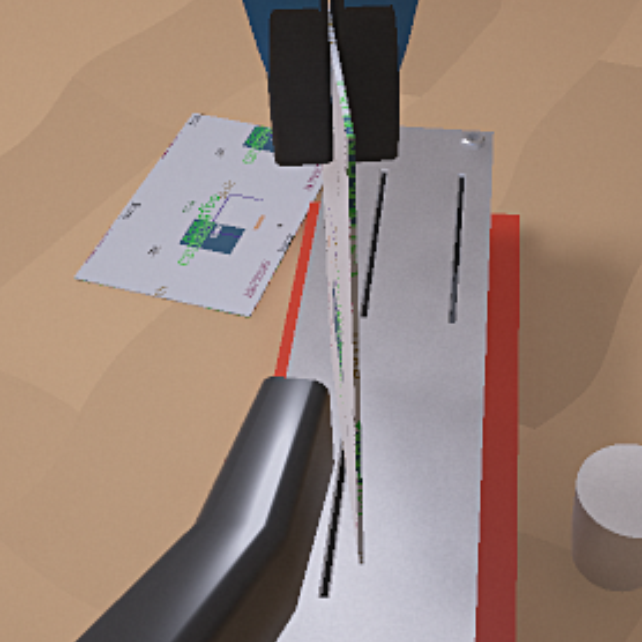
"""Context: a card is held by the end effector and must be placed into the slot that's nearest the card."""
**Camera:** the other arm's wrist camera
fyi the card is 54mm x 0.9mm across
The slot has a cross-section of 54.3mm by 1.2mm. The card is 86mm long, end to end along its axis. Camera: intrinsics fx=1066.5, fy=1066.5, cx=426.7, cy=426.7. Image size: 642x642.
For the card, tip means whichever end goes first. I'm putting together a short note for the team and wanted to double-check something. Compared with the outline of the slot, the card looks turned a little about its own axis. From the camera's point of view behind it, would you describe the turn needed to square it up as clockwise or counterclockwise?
Clockwise

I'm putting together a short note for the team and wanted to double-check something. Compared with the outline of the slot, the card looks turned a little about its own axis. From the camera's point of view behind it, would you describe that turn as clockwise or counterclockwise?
Counterclockwise

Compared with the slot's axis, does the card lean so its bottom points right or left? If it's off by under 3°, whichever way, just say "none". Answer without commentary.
none

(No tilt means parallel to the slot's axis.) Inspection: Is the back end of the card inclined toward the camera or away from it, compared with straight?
The back end is inclined 4° away from the camera.

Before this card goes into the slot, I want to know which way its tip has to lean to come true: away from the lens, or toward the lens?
Away from the lens

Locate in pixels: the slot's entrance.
(340, 477)

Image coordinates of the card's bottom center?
(346, 452)

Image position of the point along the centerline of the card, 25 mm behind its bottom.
(342, 358)

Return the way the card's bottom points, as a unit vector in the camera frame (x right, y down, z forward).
[-0.03, 0.69, 0.73]

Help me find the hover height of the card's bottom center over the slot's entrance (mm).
8.2 mm

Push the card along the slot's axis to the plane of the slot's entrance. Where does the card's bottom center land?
(347, 478)

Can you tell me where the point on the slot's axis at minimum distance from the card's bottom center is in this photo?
(339, 452)
